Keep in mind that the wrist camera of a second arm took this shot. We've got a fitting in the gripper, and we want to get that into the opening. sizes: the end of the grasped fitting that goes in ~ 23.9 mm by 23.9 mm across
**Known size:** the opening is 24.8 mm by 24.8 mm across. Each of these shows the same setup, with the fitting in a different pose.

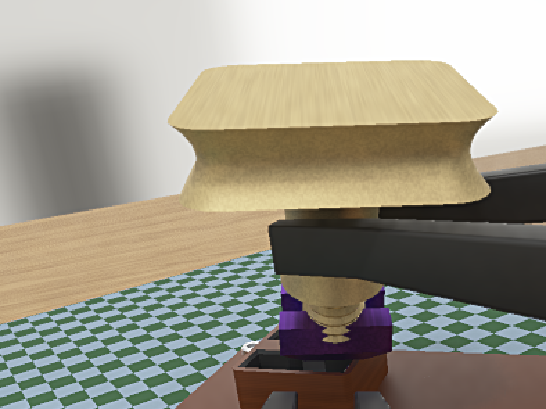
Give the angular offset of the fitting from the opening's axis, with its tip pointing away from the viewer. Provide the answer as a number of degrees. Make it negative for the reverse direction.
8.9

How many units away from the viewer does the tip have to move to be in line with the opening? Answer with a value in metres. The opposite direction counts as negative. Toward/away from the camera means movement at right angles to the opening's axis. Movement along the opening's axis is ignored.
0.0055

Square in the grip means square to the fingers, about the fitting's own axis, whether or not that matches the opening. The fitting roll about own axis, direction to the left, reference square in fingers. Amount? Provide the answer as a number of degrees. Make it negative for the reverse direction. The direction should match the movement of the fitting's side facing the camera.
-26.4

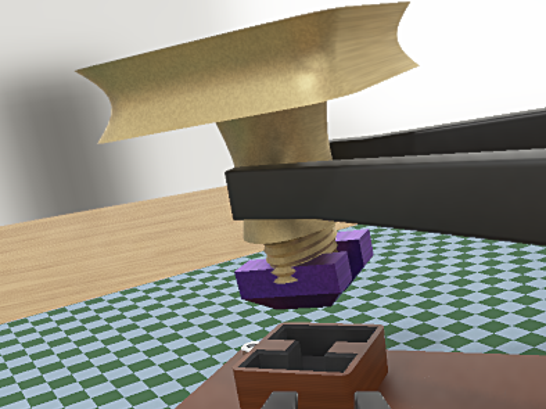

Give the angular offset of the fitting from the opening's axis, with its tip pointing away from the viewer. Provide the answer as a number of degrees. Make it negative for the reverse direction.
0.3

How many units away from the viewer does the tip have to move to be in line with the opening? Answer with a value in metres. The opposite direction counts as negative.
0.0009

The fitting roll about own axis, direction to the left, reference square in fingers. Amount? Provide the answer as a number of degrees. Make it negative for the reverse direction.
0.1

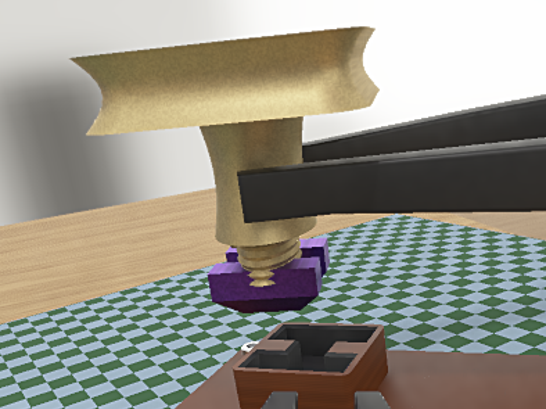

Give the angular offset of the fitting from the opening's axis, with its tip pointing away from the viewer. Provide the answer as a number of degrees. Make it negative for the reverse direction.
0.9

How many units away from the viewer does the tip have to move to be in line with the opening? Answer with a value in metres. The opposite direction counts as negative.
-0.0032

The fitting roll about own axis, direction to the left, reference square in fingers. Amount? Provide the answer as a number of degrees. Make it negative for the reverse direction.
13.8

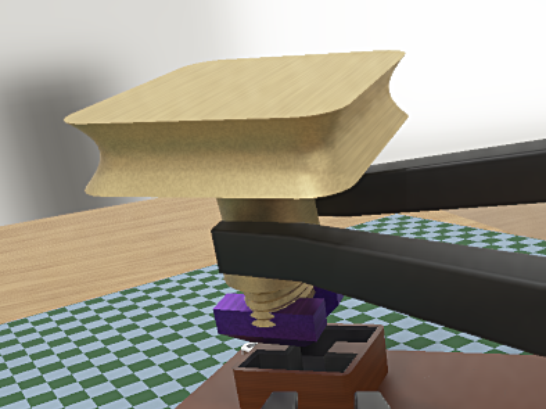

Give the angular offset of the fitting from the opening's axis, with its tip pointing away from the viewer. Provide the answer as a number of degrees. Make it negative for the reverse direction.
8.6

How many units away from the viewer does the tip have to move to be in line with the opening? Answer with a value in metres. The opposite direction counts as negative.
-0.0019

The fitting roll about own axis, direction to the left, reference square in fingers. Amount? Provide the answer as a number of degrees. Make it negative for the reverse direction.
0.0

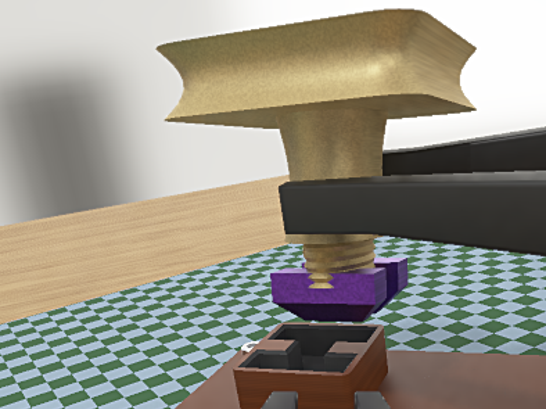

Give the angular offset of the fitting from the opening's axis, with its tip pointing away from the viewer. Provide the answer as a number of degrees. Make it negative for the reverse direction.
-8.6

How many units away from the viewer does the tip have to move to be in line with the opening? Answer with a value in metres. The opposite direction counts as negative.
0.0043

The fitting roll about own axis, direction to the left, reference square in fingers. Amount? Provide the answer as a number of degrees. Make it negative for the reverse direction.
1.3

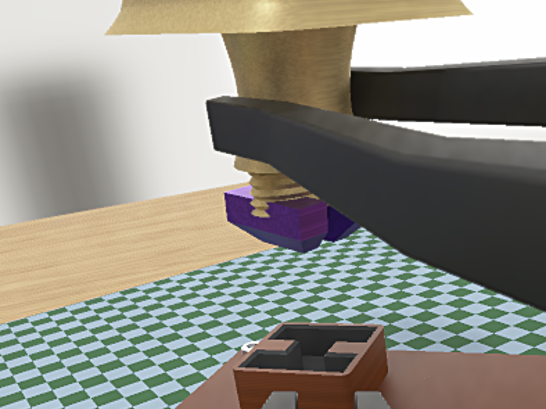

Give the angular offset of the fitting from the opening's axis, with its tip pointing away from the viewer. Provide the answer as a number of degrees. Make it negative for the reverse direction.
3.9

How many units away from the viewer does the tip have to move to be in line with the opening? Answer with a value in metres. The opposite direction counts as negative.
0.0009

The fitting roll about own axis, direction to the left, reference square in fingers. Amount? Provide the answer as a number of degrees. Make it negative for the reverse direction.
0.2

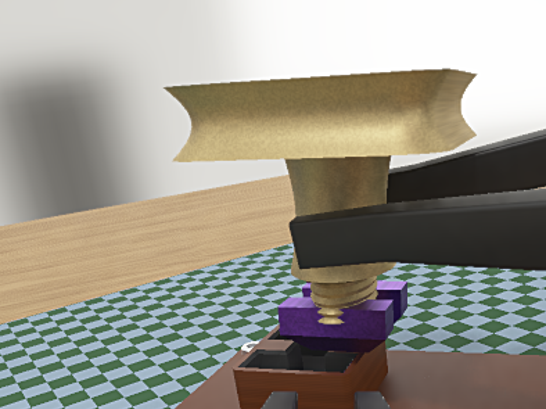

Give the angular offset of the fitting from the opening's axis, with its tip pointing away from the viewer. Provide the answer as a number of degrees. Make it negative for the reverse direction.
-3.2

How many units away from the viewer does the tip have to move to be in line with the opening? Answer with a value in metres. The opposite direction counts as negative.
0.0047

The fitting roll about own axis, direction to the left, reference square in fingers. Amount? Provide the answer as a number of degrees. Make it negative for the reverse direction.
0.4

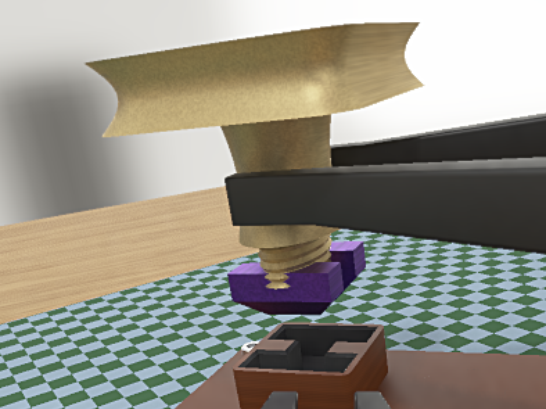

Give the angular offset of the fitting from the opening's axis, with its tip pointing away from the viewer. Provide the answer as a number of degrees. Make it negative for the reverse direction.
0.0

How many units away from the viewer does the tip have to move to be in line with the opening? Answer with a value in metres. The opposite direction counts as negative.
0.0000

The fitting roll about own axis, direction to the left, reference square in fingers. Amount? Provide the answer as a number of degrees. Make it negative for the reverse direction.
0.0
